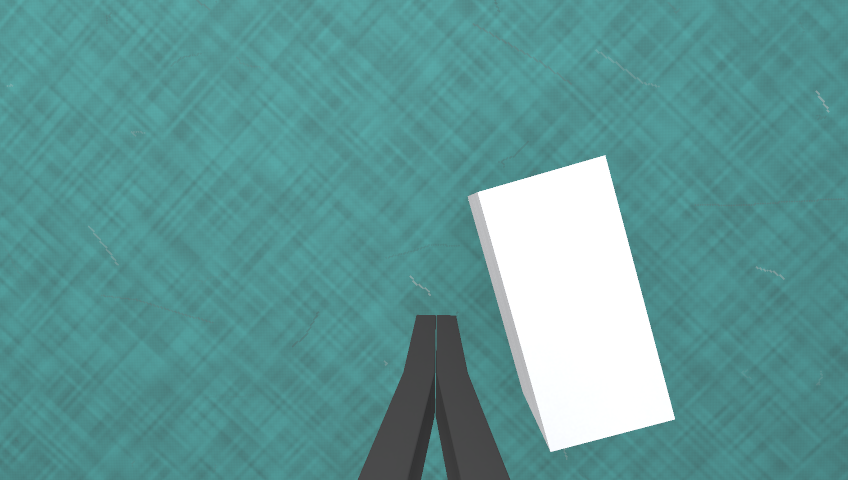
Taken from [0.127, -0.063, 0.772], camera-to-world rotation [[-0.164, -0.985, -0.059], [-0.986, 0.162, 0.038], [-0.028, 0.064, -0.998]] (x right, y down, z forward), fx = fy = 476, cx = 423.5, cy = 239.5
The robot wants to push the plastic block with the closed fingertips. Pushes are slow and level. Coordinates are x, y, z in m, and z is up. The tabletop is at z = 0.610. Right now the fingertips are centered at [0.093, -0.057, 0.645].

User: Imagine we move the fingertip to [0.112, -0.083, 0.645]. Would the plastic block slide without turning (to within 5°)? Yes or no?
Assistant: No

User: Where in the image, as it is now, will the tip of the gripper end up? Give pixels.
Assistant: [523, 250]
